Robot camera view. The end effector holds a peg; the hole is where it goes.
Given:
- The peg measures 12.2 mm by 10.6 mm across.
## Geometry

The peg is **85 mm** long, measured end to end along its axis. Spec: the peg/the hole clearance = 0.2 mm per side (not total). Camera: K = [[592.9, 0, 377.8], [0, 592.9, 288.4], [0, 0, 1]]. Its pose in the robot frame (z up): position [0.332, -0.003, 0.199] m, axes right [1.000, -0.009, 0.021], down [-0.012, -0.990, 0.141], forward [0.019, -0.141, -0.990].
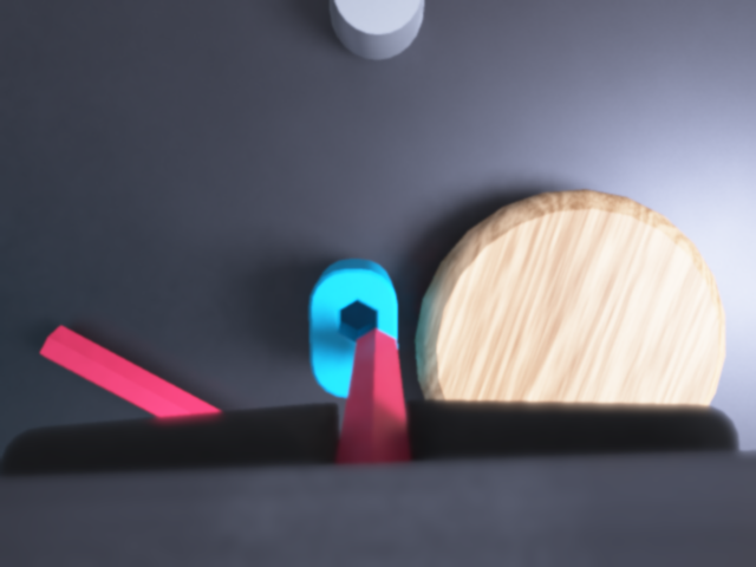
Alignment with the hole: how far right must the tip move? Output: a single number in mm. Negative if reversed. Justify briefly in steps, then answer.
Tip at [376, 350], hole at [356, 322]
Gap along the axis ≈ 8.7 mm
Pushed straight in, it lands at [376, 343]
Its miss has a component of 19.3 px right
Scale that way ≈ 3.5 px/mm
Offset = 19.3 / 3.5 = 5.5 mm
=> -5.5
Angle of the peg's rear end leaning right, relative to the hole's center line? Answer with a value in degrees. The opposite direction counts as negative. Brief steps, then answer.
Tip at [376, 350]
50 mm back along its center line: [375, 414]
If it were straight, that would be at [381, 415]
The difference has a component of 6.2 px left
At about 5.31 px/mm, that's 6.2 / 5.31 = 1.2 mm
Its rear end leans asin(1.2 / 50) = 1° that way, so its tip points right
=> -1
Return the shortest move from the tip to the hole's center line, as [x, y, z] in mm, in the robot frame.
[-5.4, 6.2, 0.0]
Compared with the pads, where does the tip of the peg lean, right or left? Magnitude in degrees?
Right, 1°
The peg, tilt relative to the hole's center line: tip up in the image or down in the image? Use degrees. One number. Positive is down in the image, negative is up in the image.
0
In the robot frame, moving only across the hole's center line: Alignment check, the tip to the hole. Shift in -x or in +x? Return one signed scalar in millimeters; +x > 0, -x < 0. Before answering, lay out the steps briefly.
Move right ≈ -5.5 mm, along [1.00, -0.01, 0.00]
Move down in the image ≈ -6.1 mm, along [-0.01, -1.00, 0.00]
x: -5.5 × 1.0 + -6.1 × -0.01 = -5.4 mm
=> -5.4
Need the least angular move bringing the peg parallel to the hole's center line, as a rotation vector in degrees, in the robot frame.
[0, 1, 0]
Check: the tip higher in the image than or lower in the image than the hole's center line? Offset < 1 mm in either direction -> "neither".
Lower
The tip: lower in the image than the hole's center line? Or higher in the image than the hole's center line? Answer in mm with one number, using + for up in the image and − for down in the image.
-6.1
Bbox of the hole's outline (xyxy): [337, 301, 376, 342]
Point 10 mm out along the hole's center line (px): [356, 329]
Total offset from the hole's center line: 8.3 mm
